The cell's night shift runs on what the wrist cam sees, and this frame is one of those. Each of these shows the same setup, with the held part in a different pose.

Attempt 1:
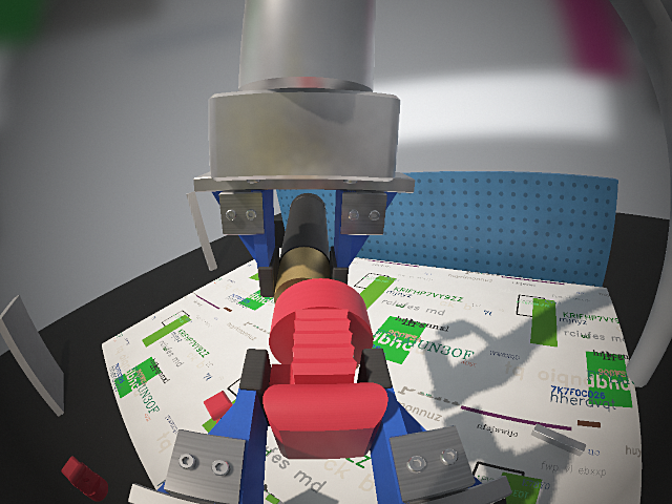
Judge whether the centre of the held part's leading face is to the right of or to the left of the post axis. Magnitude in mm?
right, 7.0 mm
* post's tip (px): (303, 301)

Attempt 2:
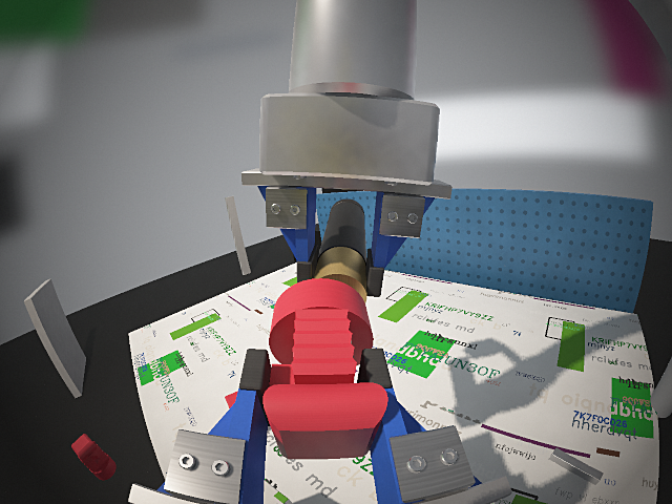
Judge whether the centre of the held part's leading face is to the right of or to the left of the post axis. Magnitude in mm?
left, 6.2 mm
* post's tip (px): (338, 297)

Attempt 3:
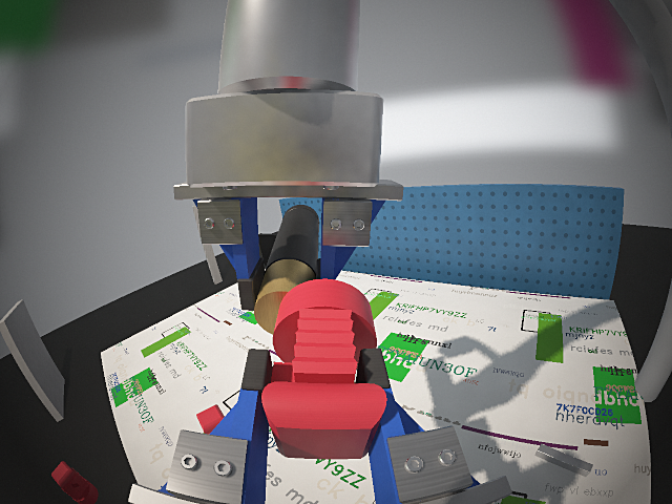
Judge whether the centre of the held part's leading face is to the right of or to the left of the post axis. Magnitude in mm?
right, 16.2 mm
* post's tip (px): (284, 316)

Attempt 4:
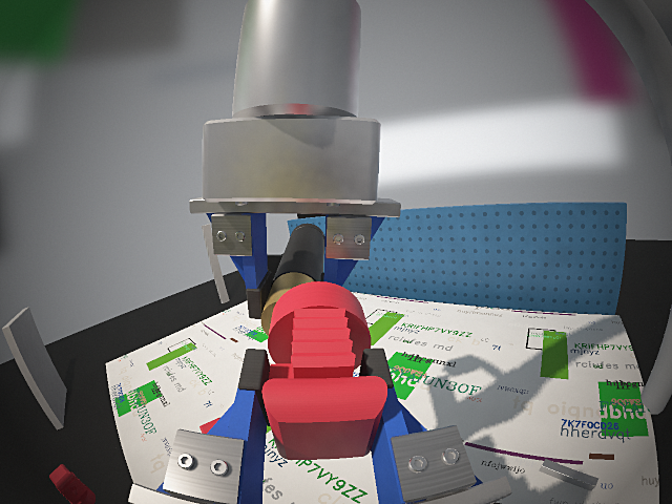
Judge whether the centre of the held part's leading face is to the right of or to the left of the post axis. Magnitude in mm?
right, 11.6 mm
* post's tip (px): (289, 324)

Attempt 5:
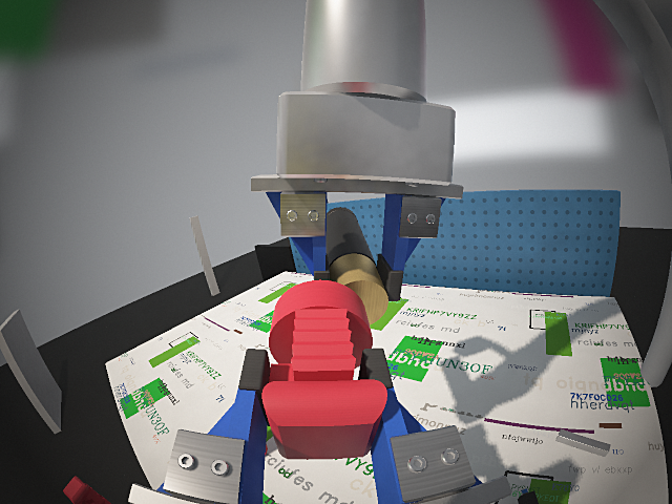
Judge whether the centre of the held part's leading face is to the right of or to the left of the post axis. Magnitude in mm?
left, 16.7 mm
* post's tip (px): (359, 305)

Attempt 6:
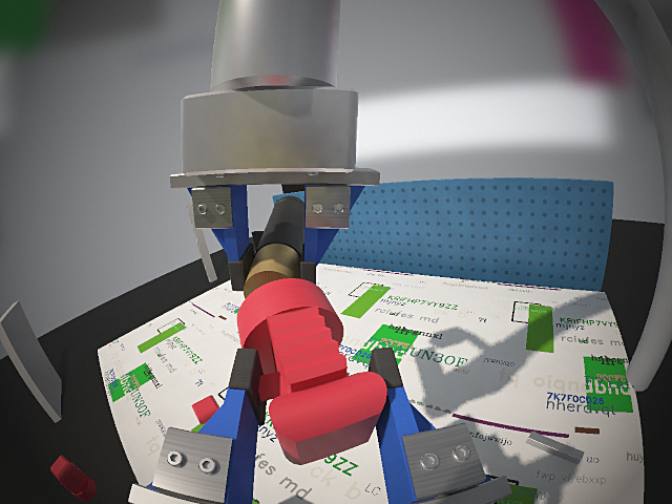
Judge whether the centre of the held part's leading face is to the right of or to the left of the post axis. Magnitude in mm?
right, 6.3 mm
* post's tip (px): (271, 295)

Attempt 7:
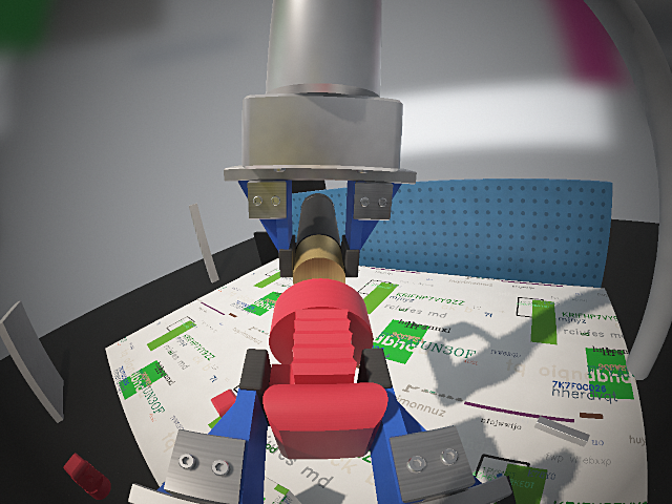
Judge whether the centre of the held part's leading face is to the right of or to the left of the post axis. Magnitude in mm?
0.0 mm
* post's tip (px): (319, 280)

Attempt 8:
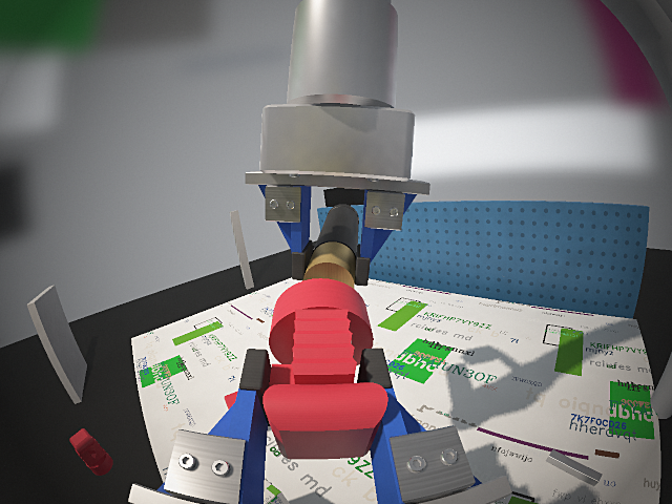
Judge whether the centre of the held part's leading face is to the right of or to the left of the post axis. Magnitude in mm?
left, 0.5 mm
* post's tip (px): (328, 285)
